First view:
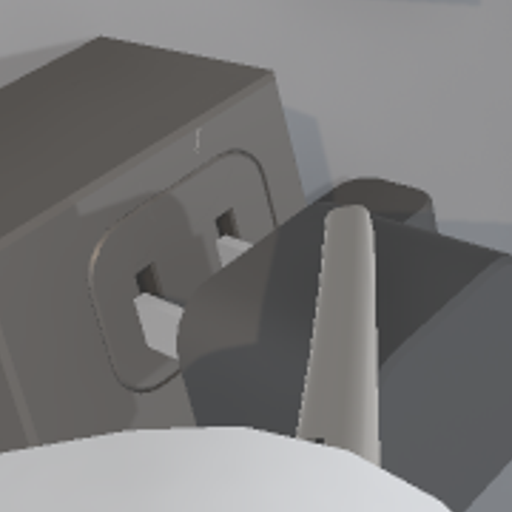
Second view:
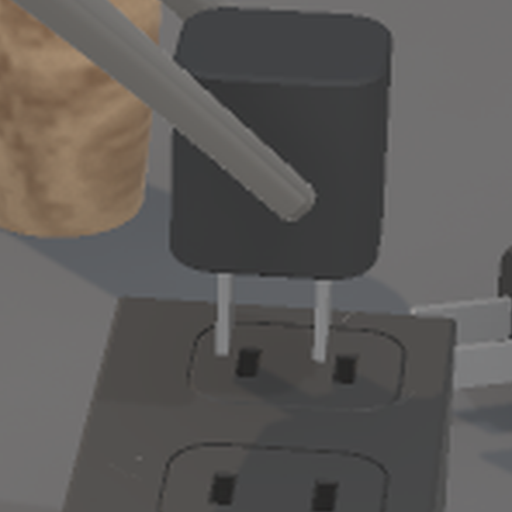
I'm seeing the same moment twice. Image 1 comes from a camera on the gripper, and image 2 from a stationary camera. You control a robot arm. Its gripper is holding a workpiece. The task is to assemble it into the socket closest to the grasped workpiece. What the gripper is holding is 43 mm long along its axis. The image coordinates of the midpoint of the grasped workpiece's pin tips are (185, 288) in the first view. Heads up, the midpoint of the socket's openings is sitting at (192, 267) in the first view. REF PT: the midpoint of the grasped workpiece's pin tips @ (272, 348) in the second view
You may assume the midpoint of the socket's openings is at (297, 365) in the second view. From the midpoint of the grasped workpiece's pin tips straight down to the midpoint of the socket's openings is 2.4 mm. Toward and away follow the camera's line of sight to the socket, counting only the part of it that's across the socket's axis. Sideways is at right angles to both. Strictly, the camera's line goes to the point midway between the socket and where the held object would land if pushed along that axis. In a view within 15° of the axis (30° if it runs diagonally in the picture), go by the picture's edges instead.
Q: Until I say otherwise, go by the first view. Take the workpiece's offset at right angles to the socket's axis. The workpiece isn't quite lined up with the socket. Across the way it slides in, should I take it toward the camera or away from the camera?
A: away
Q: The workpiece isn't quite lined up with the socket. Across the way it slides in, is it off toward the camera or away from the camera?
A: toward
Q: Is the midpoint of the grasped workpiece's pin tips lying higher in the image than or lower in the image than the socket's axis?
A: Lower
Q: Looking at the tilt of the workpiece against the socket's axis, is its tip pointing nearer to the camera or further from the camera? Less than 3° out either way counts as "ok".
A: ok
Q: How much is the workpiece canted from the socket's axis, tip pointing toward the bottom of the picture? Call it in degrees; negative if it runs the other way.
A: 0
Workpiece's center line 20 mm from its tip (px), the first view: (302, 334)
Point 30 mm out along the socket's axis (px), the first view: (373, 335)
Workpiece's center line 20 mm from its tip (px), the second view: (277, 210)
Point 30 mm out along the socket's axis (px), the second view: (305, 157)
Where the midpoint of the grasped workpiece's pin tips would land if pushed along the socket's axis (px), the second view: (272, 364)
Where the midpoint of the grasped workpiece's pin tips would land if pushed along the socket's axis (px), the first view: (172, 283)
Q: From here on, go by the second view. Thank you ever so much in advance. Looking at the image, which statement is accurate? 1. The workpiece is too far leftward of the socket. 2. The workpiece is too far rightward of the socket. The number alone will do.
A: 1
